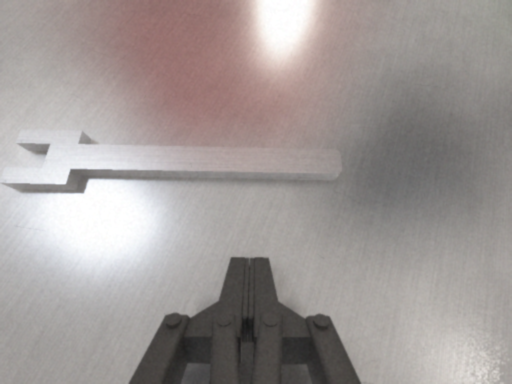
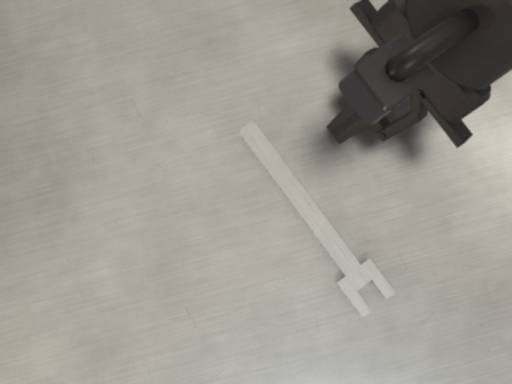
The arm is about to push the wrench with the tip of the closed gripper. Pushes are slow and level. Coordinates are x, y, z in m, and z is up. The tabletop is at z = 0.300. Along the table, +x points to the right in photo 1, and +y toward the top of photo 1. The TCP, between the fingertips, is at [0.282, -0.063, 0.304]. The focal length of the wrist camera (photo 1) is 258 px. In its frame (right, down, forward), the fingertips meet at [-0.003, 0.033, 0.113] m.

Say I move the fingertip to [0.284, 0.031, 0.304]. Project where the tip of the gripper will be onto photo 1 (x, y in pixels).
[254, 97]

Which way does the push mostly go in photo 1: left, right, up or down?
up

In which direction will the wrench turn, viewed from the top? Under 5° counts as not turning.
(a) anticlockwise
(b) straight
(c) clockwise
a
